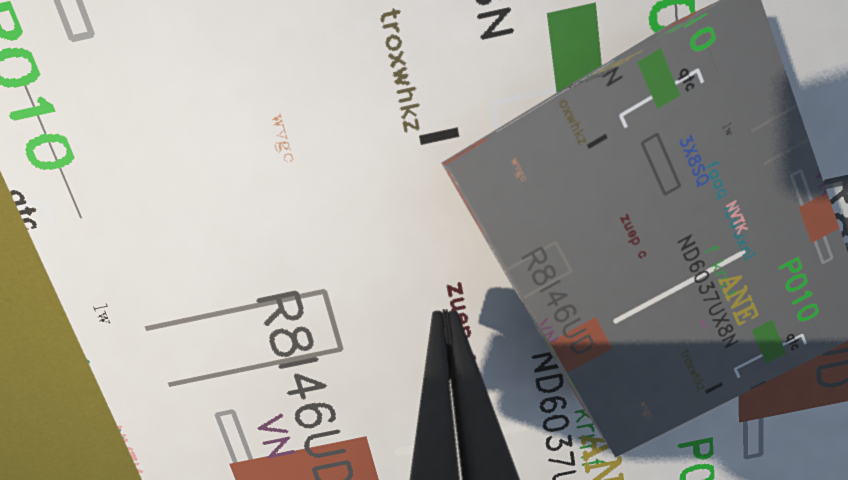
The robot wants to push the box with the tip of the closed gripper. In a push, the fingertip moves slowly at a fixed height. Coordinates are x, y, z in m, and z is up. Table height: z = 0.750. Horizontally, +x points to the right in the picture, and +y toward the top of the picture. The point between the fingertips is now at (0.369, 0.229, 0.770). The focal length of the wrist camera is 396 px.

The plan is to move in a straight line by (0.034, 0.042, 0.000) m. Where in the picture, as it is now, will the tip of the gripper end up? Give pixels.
(560, 196)

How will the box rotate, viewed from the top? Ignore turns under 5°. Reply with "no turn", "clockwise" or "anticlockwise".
clockwise
